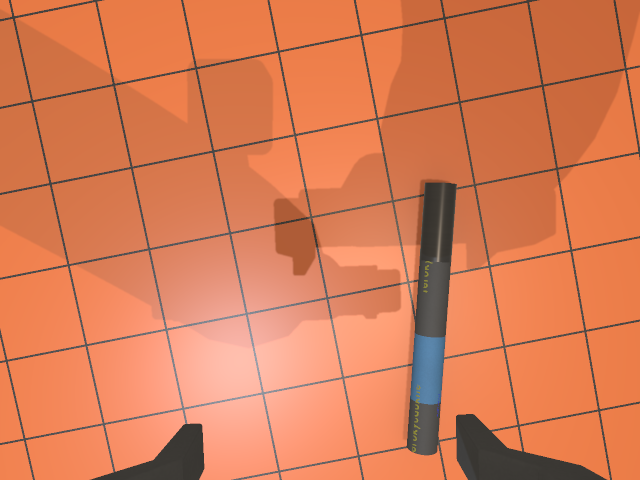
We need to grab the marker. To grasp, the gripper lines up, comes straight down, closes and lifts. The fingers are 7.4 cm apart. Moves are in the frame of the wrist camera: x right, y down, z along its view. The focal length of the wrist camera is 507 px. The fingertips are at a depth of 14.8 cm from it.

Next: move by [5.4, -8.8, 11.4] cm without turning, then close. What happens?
It's held firmly, and lifts cleanly.

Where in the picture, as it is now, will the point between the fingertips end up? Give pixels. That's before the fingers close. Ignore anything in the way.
[429, 184]

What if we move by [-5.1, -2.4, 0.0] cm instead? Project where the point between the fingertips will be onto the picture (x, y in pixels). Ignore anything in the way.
[155, 360]

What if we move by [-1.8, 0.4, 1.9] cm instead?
[273, 432]

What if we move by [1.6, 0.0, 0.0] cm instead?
[384, 442]

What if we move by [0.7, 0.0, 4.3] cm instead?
[344, 397]
